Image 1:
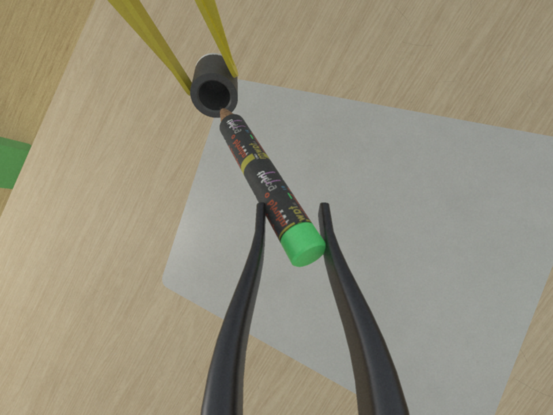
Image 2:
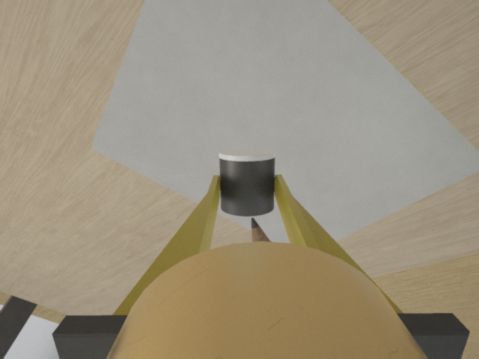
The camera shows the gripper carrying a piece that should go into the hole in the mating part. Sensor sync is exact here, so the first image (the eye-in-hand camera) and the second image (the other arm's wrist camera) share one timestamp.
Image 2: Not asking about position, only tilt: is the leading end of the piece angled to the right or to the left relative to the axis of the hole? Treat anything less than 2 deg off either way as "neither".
Left
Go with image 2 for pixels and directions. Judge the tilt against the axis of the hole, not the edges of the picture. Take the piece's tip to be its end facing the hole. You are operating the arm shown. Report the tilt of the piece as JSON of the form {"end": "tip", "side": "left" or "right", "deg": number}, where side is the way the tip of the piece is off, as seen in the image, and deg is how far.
{"end": "tip", "side": "left", "deg": 17}
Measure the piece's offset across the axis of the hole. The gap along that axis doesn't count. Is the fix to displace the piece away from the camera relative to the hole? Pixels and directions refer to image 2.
No
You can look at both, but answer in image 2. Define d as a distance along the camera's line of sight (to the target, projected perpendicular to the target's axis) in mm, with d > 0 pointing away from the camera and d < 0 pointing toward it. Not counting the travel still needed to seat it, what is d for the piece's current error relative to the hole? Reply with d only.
4
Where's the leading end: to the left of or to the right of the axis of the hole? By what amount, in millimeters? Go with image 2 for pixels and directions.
3 mm right
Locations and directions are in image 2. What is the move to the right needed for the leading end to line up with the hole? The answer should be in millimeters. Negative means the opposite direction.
-3
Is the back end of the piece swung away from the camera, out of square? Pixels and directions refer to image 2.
Yes
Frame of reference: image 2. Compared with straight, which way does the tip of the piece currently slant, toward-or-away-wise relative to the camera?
Toward the camera
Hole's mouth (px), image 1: (214, 96)
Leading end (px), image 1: (221, 107)
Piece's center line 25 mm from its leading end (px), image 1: (232, 126)
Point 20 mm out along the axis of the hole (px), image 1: (213, 111)
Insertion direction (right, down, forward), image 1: [-0.10, -0.76, 0.64]
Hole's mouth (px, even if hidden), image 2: (247, 206)
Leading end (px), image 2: (252, 218)
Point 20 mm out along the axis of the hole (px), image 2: (247, 235)
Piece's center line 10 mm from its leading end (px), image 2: (256, 230)
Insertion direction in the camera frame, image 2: [-0.01, -0.97, -0.23]
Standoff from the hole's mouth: 10 mm
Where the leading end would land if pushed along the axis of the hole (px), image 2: (252, 204)
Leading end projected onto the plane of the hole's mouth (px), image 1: (221, 100)
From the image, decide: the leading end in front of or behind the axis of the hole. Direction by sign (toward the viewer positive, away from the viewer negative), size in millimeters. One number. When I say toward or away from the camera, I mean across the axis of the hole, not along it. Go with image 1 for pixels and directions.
-2
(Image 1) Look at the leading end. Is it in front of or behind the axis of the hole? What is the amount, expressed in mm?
2 mm behind
